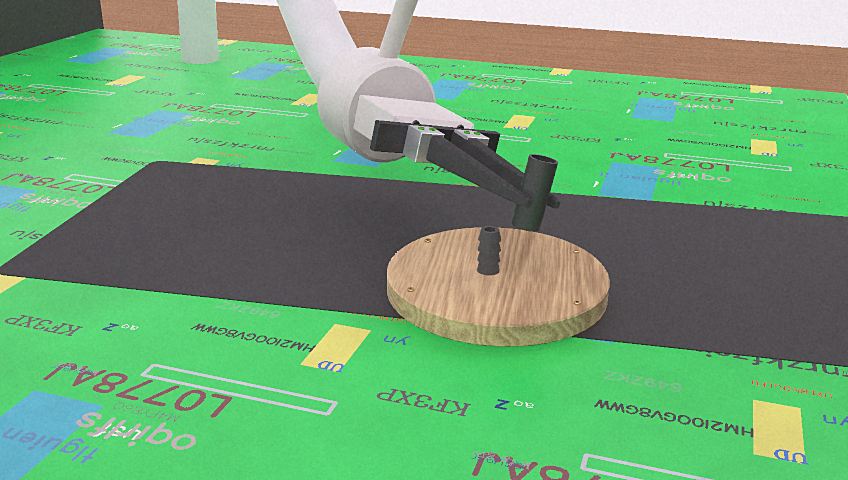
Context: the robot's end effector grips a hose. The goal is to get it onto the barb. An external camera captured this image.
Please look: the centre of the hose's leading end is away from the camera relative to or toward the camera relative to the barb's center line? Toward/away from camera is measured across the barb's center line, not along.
Toward
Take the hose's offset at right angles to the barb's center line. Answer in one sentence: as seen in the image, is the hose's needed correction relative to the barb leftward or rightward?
Its needed correction is leftward.
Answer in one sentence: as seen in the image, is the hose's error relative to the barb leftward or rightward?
Its error is rightward.
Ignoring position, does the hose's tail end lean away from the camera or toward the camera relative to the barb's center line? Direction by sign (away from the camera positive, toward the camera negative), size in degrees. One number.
6
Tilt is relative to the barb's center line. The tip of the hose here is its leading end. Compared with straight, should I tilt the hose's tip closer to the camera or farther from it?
Farther from the camera.
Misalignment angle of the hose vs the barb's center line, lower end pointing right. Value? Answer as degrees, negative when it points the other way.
-11
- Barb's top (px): [490, 229]
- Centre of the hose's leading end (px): [525, 226]
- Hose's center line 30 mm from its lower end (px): [539, 175]
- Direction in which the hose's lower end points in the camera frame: [-0.21, 0.92, 0.33]
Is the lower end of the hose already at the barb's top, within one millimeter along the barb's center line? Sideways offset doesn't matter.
No
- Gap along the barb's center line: 6.0 mm
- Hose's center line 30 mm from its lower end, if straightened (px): [528, 175]
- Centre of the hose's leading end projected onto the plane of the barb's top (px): [524, 236]
